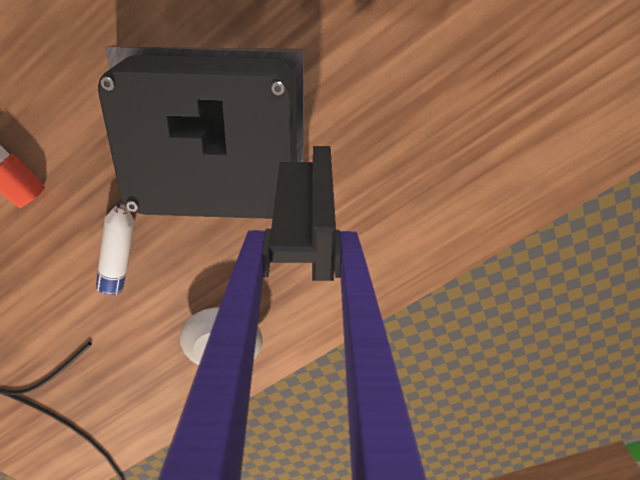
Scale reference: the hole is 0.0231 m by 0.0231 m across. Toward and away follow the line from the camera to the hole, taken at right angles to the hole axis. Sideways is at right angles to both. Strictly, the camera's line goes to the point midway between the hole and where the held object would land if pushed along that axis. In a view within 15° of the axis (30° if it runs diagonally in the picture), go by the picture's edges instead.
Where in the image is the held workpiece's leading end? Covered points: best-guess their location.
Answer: (304, 167)

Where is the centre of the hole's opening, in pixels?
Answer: (196, 127)

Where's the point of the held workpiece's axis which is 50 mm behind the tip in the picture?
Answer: (302, 233)

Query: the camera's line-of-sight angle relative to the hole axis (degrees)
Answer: 25 deg

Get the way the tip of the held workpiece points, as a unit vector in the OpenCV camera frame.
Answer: [-0.01, -0.55, 0.83]

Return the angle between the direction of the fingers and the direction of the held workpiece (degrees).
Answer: 0 deg

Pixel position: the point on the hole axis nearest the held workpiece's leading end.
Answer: (191, 134)

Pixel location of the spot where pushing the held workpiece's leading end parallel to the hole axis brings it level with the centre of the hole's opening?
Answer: (306, 159)

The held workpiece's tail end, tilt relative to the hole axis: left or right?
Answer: right

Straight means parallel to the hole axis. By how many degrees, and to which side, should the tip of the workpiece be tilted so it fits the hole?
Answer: 2° to the right
